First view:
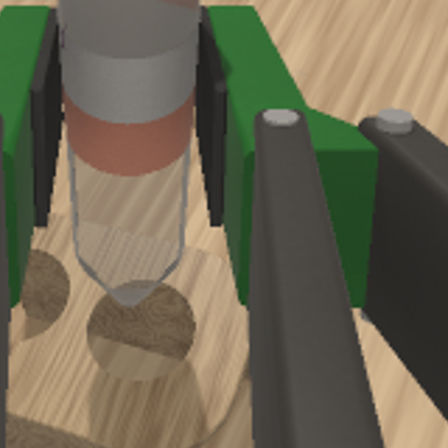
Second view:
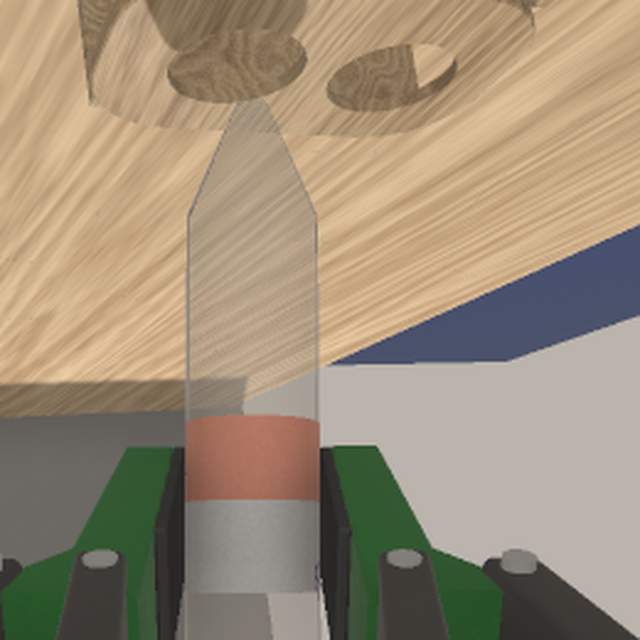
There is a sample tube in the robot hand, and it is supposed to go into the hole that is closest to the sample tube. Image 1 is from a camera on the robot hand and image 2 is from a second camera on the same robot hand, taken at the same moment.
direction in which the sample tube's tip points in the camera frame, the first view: [-0.01, 0.74, 0.67]
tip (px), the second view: (252, 106)
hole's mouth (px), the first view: (140, 328)
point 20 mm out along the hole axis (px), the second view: (251, 168)
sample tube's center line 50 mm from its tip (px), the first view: (129, 167)
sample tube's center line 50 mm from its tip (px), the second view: (252, 355)
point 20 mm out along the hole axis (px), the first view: (130, 284)
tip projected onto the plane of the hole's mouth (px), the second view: (249, 84)
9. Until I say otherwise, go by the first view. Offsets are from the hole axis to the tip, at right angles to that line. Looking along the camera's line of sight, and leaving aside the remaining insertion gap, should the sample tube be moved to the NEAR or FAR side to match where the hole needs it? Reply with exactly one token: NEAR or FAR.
NEAR
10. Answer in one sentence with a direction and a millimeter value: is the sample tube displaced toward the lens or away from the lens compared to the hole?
It is displaced 7 mm away from the lens.
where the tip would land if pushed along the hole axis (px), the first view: (131, 304)
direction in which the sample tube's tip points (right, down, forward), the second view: [0.00, -1.00, 0.09]
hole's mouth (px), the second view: (237, 68)
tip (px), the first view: (129, 295)
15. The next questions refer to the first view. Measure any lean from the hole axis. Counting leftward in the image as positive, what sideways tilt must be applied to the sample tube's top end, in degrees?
7°
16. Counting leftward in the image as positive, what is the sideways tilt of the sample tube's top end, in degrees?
-7°
